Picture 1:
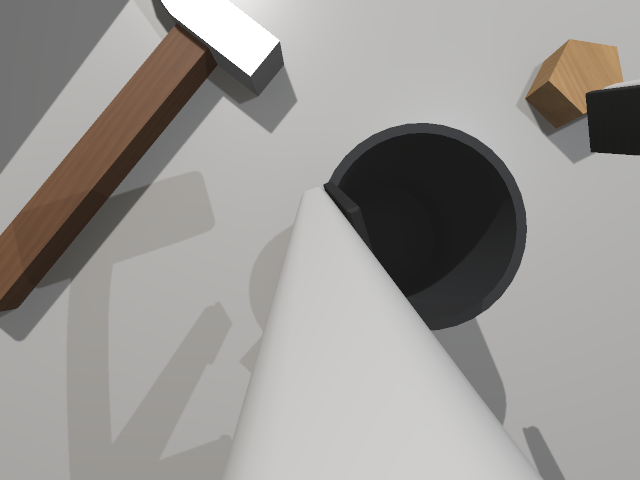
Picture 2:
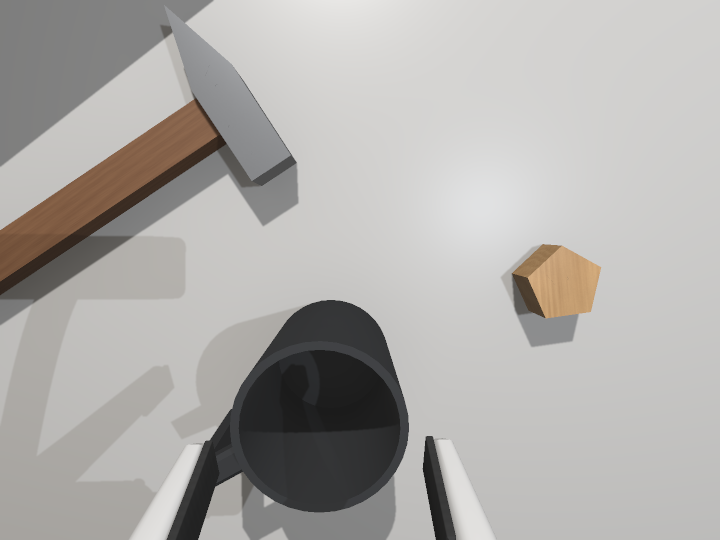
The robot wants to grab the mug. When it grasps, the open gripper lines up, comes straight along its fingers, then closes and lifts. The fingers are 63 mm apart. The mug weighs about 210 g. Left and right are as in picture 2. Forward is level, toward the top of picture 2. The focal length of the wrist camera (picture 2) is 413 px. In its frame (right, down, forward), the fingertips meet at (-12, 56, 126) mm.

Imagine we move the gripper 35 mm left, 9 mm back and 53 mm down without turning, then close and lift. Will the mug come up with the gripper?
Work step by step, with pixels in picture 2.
Open fingertips: (174, 409) and (320, 407)
Their height above the table: 80 mm
Way in: clear.
The fingers overlap it by 19 mm from their tips.
Width at the pads: 4 mm
Once gripped, the pads press on it about 10° from head-on.
Weight: about 210 g
Center of mass: (316, 385)
The pads can hold that.
Answer: Yes

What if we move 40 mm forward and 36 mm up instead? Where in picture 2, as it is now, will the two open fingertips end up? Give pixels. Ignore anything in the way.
(152, 369) and (457, 364)

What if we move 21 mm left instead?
(145, 457) and (354, 453)

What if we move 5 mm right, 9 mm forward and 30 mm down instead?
(254, 389) and (422, 386)

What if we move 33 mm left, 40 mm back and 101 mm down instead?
(217, 427) and (331, 425)

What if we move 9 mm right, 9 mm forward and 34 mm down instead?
(268, 384) and (431, 381)

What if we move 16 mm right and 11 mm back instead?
(269, 491) and (473, 486)

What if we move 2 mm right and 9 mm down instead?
(233, 440) and (426, 436)
